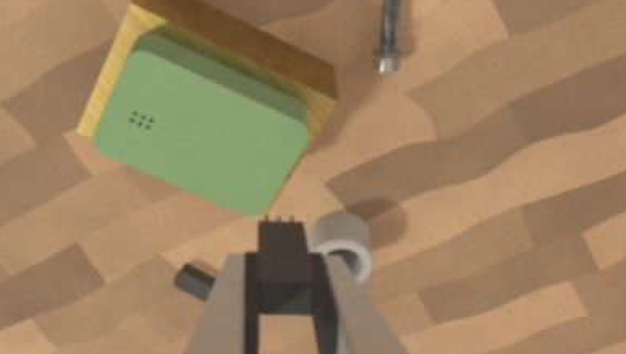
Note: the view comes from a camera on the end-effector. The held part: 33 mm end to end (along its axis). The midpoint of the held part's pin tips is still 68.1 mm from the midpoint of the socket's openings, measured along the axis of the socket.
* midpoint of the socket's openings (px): (141, 120)
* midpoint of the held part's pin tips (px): (278, 223)
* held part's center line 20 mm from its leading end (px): (282, 264)
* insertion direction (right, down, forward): [0.06, -0.49, 0.87]
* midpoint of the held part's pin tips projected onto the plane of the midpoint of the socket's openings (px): (282, 78)
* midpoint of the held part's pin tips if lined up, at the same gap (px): (83, 272)

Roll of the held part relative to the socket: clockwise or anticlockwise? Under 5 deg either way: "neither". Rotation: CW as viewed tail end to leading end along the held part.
anticlockwise

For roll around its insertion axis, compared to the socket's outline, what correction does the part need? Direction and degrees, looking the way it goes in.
Clockwise 25°

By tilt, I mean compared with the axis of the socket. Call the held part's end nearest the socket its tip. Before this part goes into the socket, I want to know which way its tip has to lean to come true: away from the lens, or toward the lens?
Toward the lens

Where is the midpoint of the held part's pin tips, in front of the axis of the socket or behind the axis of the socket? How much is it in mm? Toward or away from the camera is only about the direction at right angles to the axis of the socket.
23 mm in front
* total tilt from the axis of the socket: 16 deg
